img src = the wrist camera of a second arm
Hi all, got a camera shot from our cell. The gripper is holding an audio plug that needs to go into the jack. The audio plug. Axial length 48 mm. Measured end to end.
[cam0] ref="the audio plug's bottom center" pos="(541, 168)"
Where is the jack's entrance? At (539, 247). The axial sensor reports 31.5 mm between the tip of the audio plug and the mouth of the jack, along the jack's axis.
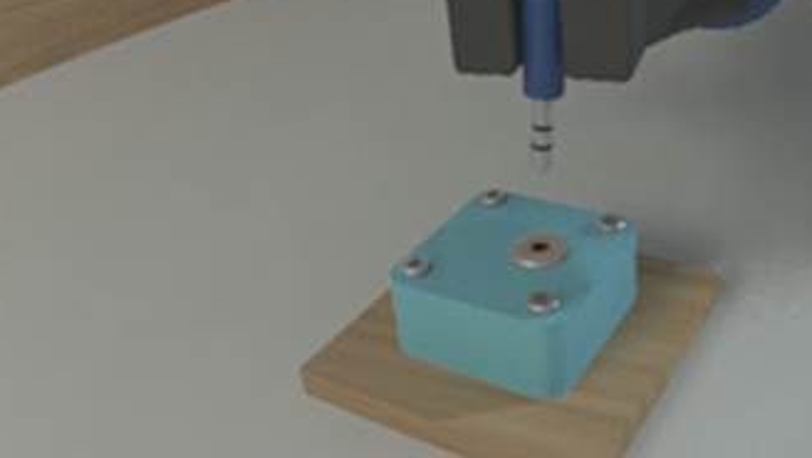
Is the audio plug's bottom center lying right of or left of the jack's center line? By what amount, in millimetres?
1 mm right
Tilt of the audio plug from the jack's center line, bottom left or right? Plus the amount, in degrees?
5 degrees left
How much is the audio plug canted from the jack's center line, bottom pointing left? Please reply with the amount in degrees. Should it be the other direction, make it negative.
+5
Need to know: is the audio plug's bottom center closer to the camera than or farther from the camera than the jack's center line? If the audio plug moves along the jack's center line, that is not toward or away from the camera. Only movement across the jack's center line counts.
closer
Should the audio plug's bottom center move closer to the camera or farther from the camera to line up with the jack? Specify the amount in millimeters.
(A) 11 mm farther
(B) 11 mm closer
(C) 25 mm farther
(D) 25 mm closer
C
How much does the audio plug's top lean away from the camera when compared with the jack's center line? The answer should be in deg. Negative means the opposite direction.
-2
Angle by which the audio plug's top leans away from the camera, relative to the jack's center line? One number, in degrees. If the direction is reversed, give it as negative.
-2
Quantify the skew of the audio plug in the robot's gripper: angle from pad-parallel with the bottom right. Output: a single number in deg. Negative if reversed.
-5
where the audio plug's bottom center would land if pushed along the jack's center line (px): (549, 319)
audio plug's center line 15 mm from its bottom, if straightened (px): (535, 85)
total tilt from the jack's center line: 5 degrees
